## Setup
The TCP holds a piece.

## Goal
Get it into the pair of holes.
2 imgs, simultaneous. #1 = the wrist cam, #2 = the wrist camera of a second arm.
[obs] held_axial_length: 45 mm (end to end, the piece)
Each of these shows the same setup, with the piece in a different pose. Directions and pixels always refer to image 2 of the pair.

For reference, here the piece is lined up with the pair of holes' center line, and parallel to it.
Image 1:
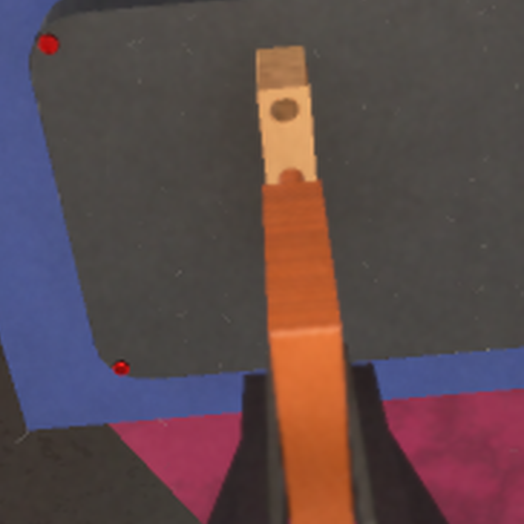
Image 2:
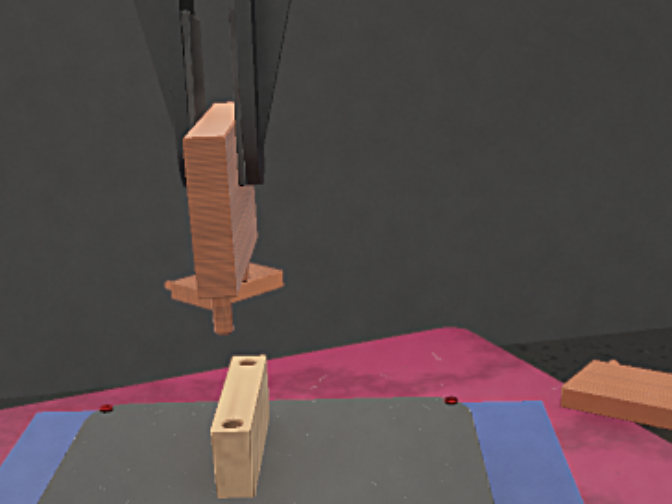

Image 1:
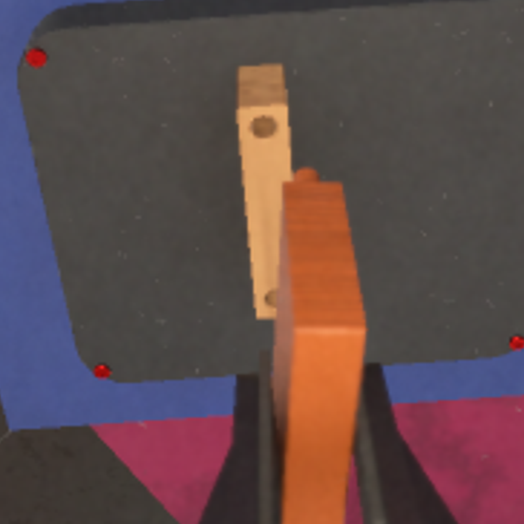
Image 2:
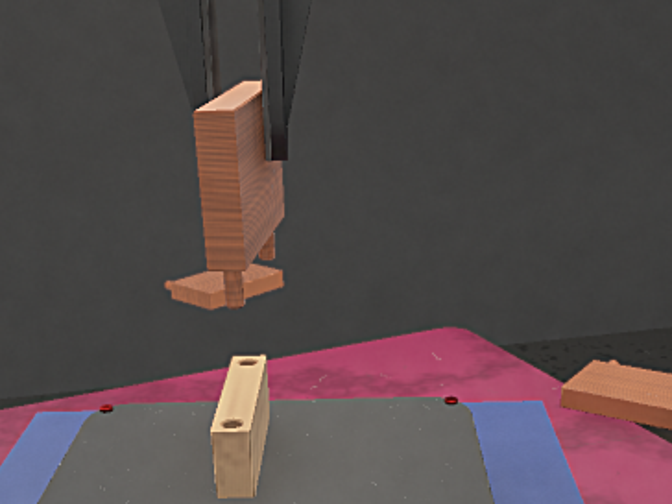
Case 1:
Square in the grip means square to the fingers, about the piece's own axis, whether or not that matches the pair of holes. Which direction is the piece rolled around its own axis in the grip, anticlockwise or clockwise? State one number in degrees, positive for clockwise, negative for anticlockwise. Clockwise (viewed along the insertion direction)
7
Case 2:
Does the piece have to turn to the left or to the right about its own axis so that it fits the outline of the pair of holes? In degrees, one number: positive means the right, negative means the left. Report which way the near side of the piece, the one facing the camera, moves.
6
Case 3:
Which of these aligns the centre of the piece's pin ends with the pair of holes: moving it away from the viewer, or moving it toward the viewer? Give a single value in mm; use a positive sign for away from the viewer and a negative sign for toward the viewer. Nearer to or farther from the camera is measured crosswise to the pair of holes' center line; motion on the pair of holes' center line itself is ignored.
-5.1

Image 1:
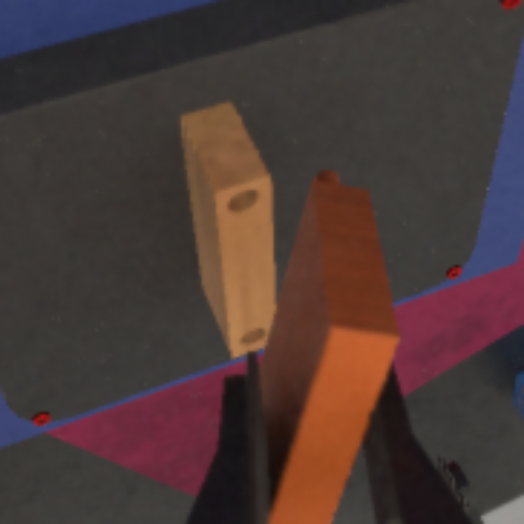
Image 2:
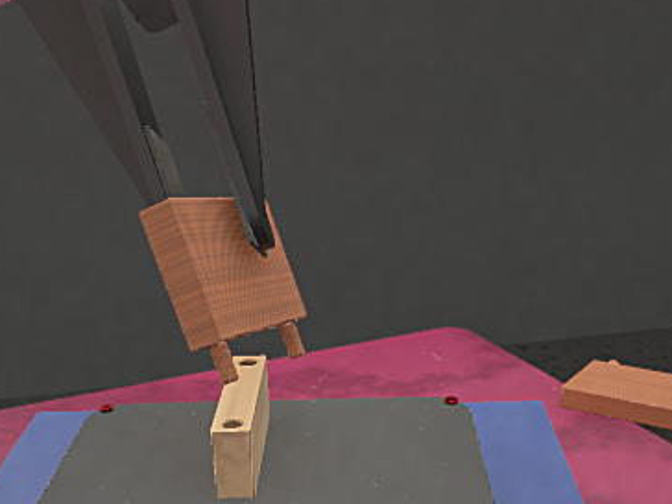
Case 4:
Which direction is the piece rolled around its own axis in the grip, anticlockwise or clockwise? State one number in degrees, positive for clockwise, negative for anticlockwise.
17
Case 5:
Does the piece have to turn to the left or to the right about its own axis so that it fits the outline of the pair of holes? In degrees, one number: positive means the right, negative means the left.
17
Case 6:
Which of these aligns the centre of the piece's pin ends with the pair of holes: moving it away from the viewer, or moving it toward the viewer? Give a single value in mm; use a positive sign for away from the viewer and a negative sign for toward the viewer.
-1.2

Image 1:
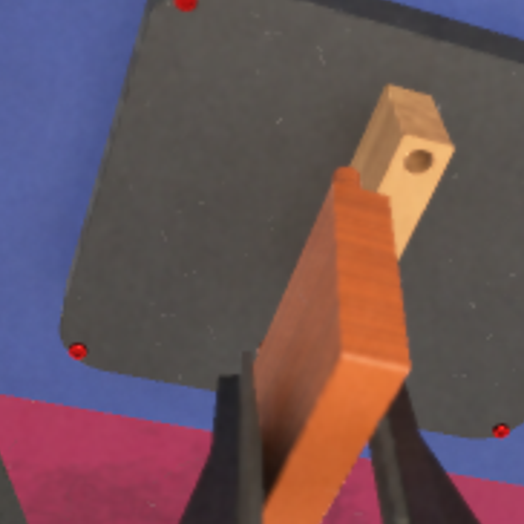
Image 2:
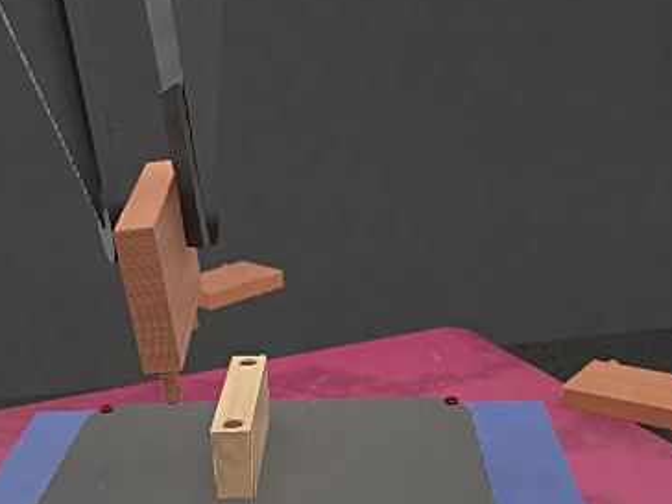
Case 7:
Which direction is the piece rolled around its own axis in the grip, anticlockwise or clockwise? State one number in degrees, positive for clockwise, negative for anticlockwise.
22
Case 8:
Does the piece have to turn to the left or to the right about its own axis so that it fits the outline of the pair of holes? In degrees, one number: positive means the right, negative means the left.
-2
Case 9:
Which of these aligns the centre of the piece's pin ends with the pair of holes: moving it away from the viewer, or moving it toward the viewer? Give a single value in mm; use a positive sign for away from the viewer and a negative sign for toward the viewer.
-2.5

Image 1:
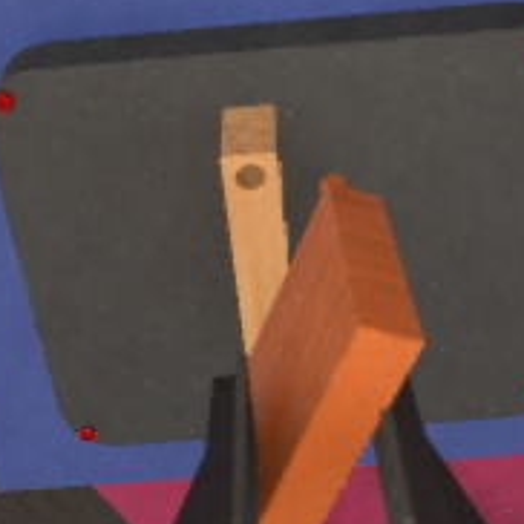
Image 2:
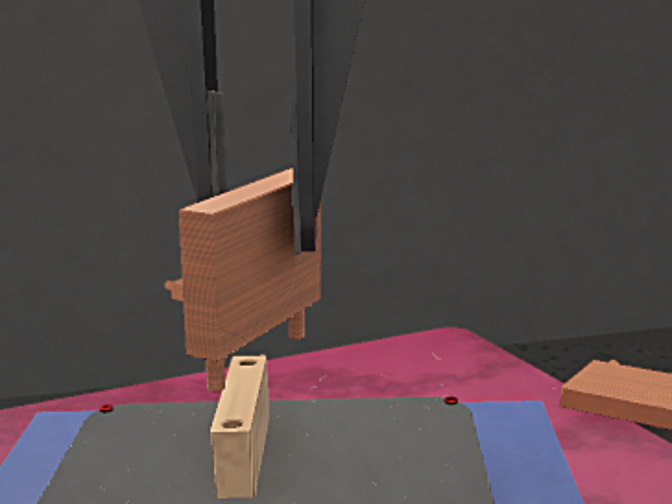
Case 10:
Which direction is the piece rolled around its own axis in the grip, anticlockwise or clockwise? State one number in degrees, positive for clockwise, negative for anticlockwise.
25
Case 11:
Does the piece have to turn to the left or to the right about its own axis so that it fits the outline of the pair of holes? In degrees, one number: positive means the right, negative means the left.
25
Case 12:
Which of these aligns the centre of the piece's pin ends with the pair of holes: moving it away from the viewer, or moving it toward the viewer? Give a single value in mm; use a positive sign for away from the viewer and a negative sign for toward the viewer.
-2.9
